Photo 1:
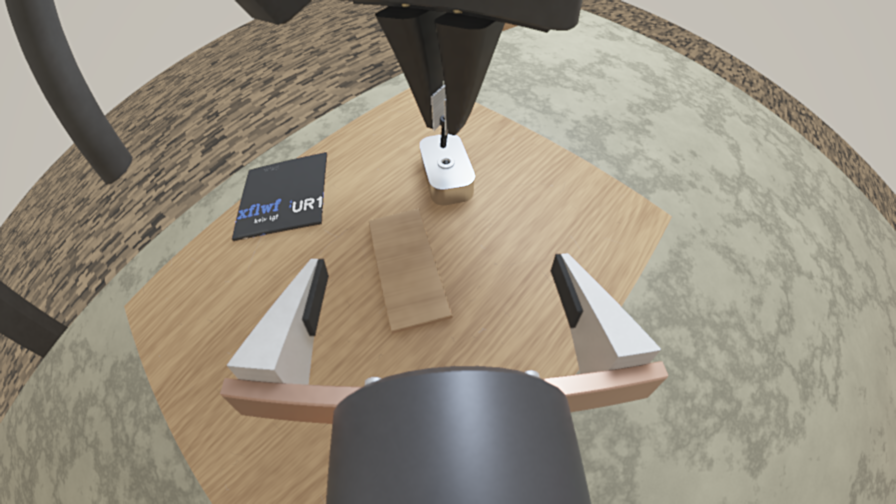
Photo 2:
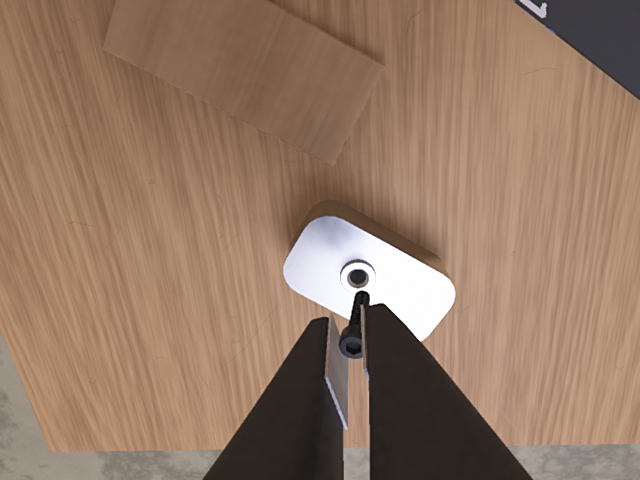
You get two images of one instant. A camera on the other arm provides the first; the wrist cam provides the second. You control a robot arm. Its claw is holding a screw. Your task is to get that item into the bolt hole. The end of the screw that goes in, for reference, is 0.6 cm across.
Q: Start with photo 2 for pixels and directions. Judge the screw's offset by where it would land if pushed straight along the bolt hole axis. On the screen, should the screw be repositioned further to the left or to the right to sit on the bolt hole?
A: It should be repositioned further to the left.

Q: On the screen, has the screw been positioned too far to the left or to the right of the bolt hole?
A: It has been positioned too far to the right.

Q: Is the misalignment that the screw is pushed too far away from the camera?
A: No

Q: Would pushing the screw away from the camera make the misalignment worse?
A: No

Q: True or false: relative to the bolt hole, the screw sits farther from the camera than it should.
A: False

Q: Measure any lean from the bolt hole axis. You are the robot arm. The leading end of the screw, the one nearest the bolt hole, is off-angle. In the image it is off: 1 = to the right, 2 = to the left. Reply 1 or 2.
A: 1

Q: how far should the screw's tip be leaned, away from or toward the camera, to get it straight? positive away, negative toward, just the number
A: +2.1°

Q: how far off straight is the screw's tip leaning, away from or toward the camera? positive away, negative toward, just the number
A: -2.1°
